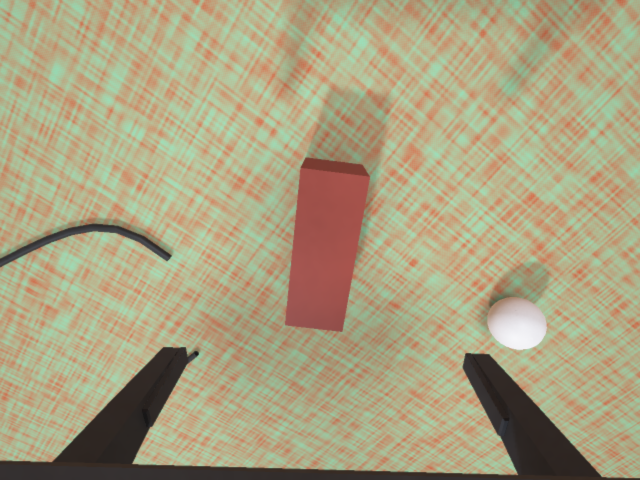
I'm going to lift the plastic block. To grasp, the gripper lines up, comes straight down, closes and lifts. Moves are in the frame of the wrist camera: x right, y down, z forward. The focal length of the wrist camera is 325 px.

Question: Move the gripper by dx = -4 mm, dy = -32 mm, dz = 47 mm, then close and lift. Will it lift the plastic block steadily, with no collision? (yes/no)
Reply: no

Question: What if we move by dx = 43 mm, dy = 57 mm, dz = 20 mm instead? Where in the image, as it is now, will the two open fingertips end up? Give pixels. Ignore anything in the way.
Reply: [309, 472] and [545, 478]

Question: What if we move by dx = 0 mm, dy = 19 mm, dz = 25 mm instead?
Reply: [211, 378] and [437, 383]

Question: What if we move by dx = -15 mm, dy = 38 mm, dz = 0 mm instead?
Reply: [146, 460] and [421, 468]

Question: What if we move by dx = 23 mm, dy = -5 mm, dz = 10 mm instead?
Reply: [256, 331] and [511, 337]
